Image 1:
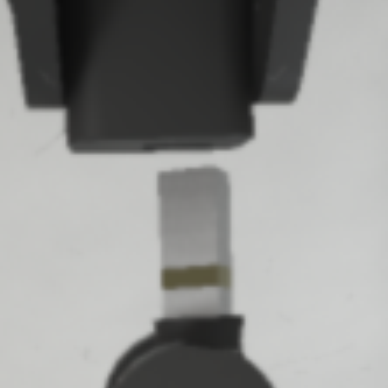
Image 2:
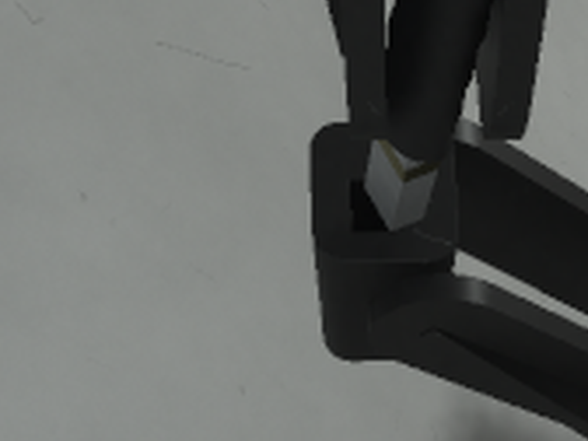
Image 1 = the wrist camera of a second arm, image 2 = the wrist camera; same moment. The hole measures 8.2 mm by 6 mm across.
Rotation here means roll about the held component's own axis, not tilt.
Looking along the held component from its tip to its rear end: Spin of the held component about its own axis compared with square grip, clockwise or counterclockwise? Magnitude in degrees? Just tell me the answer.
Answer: clockwise, 26.7°
